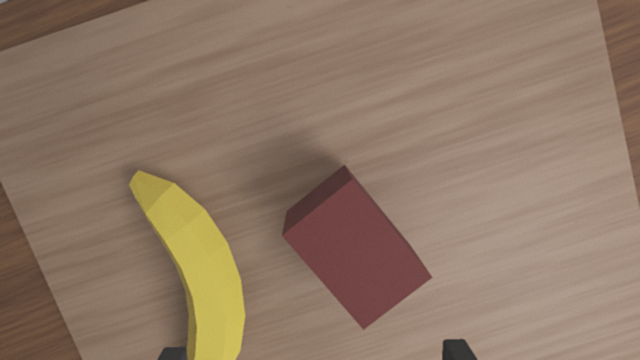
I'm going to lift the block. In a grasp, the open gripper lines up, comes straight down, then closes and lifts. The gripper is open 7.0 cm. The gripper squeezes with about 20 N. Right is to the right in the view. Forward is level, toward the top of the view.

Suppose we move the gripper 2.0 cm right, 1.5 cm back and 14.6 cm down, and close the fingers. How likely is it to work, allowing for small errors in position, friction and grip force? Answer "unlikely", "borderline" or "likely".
borderline

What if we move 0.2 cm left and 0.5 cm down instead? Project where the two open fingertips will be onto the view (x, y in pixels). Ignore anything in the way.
[184, 349] and [429, 342]

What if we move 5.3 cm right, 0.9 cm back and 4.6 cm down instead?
[362, 311] and [546, 306]
